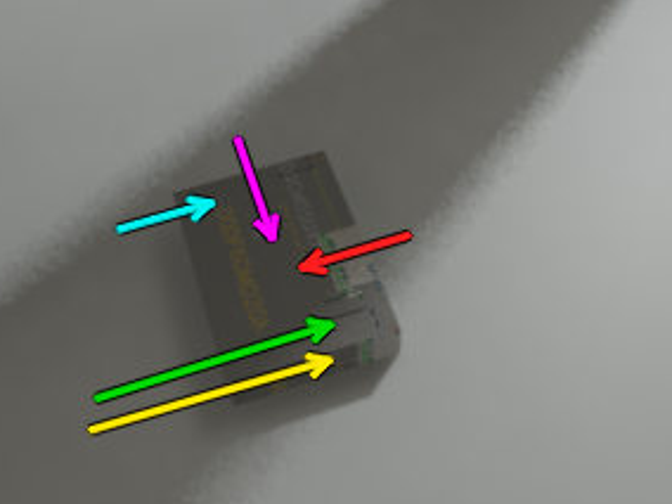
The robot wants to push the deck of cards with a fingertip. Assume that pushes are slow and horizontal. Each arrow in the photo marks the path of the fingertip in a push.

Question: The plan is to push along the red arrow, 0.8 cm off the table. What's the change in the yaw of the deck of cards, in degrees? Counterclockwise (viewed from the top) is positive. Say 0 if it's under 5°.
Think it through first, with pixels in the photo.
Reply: The push goes from (408, 235) to (303, 267).
In the photo, it goes mostly left.
The center of mass is at (282, 269).
The push's line passes through the center of mass.
Pushing left, through the center of mass, slides it with almost no turn.
Answer: 0
